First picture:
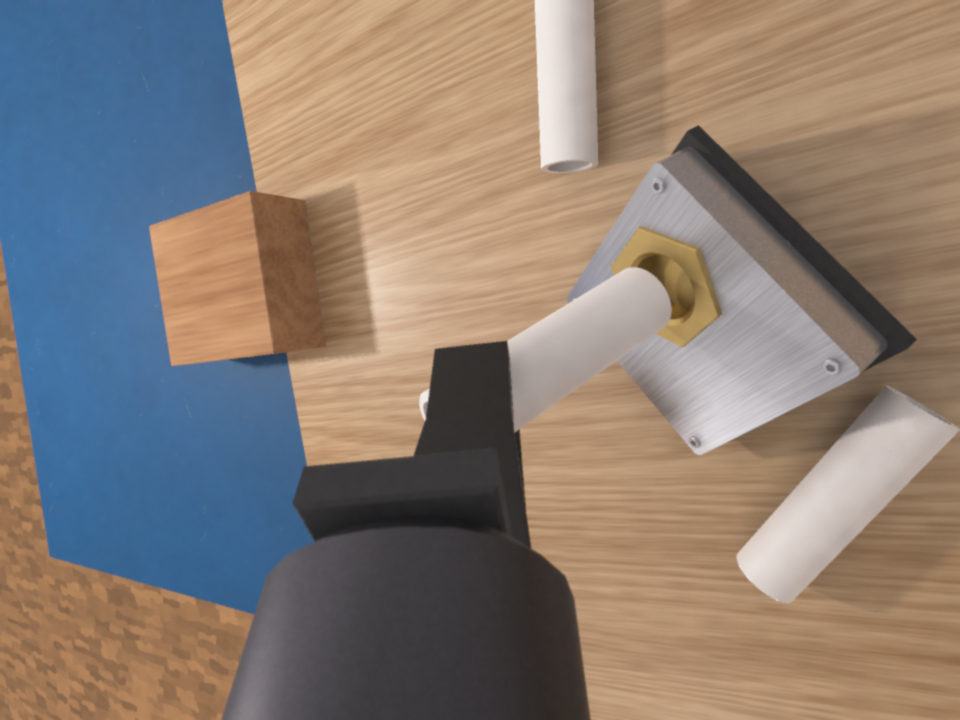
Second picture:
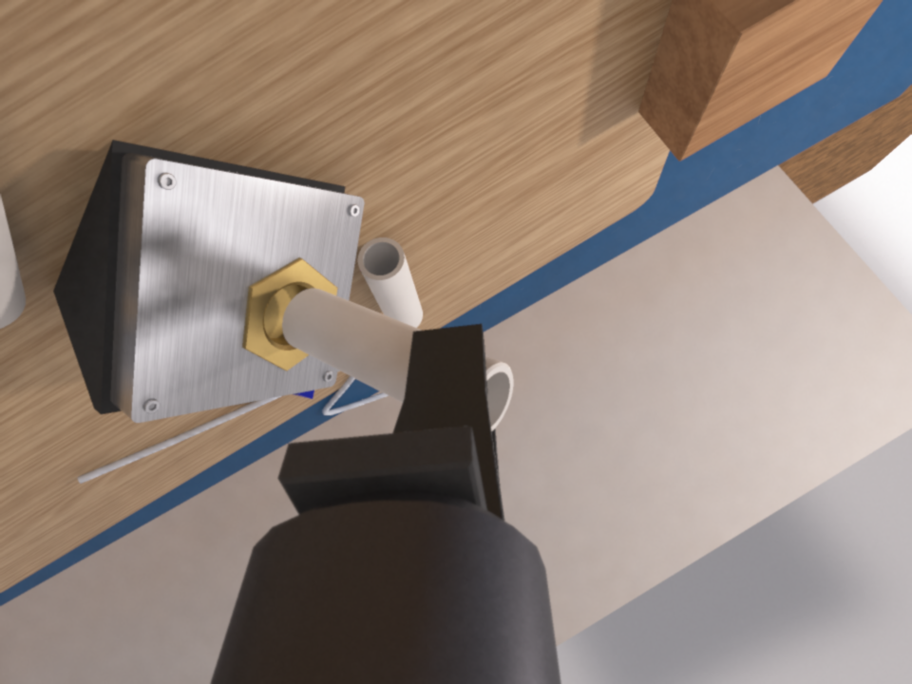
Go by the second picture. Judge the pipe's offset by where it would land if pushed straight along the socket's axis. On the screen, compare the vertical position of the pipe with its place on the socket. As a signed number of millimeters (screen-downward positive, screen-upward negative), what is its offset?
-1.5 mm
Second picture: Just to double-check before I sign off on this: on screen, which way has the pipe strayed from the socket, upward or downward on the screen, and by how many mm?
Upward, 1.5 mm
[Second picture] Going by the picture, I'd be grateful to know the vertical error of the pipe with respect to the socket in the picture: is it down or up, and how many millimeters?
Up, 1.5 mm
